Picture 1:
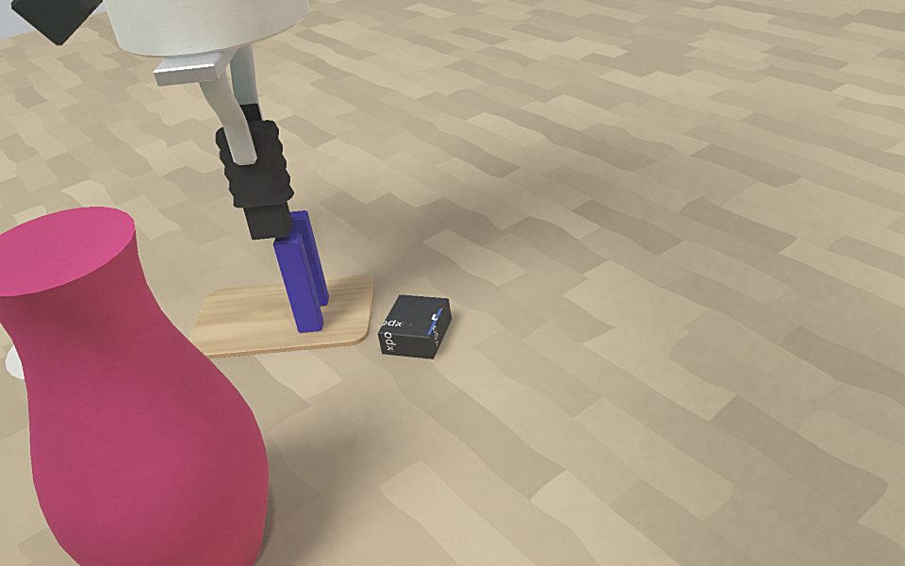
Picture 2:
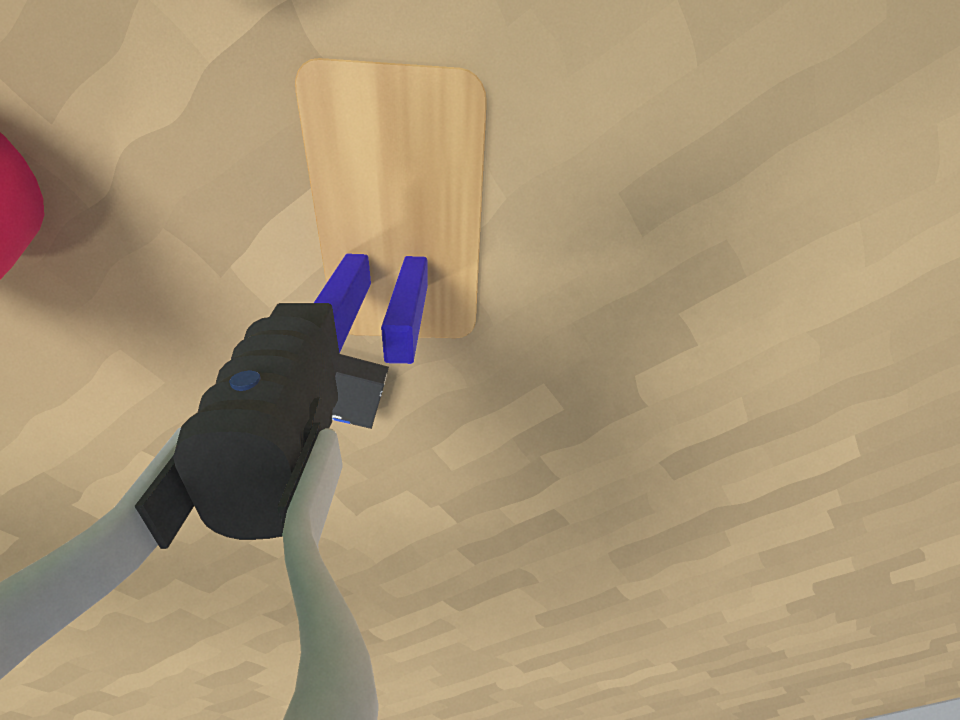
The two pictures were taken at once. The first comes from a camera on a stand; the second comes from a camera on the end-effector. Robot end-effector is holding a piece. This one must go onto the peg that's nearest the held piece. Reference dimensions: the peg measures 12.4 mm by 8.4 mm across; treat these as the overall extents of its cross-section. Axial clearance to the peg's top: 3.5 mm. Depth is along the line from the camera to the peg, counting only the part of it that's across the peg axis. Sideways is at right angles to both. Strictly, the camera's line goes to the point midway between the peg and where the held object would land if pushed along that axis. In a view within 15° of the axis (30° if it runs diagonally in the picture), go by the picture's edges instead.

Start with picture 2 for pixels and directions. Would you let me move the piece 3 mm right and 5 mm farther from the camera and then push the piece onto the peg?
No. Swing the piece's back end 4° left and 3° farther from the camera, pivoting on its leading end. Then make that move, and push it straight on.
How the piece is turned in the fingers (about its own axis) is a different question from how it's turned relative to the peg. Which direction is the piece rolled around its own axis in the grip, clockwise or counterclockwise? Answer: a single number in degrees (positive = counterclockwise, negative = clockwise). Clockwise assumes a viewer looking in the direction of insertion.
0
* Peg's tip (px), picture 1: [286, 237]
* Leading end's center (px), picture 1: [272, 232]
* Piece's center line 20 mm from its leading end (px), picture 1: [262, 192]
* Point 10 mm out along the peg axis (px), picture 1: [281, 219]
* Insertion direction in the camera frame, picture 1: [0.11, 0.82, 0.57]
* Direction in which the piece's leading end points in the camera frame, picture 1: [0.12, 0.86, 0.49]
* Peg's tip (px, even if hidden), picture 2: [317, 345]
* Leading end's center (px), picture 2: [309, 333]
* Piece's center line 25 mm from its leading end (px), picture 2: [284, 392]
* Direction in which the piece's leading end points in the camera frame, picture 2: [-0.12, -0.55, 0.82]
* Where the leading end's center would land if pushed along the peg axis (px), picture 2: [313, 326]
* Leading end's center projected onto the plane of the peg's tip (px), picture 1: [274, 238]
